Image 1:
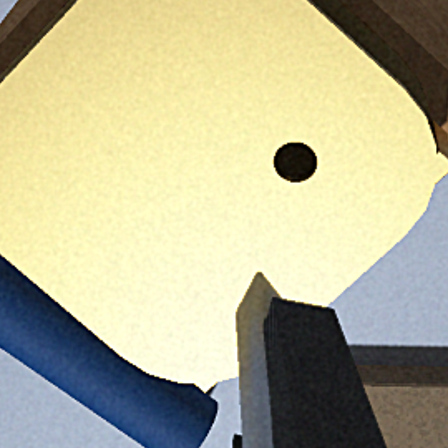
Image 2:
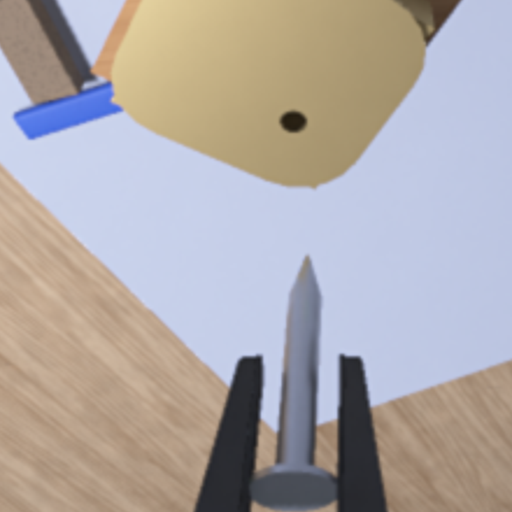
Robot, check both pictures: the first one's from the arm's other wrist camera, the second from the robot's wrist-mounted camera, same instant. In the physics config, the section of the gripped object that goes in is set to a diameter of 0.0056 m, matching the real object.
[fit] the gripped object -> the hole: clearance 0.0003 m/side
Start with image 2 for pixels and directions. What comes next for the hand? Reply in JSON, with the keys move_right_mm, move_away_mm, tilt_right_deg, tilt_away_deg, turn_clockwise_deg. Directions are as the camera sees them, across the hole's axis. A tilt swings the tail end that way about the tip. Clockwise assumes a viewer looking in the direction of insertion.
{"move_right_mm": -4.9, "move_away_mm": 4.7, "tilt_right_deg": 0, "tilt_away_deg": -6, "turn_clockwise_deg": 0}
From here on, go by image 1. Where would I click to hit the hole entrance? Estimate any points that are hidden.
[295, 162]
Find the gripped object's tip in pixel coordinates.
[259, 274]
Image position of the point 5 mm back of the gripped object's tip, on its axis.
[261, 299]
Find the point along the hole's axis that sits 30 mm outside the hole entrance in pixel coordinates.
[289, 264]
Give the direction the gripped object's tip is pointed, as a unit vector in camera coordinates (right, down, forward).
[0.00, -0.32, 0.95]
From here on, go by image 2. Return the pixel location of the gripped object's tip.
[307, 256]
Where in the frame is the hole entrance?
[293, 121]
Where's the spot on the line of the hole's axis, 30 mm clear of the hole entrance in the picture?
[283, 216]
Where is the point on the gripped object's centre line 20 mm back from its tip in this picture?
[301, 361]
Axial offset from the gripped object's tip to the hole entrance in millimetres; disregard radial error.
44.2 mm
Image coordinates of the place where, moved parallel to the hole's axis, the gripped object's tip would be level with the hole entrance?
[317, 106]
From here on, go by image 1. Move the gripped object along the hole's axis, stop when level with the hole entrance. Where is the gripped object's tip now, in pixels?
[274, 120]
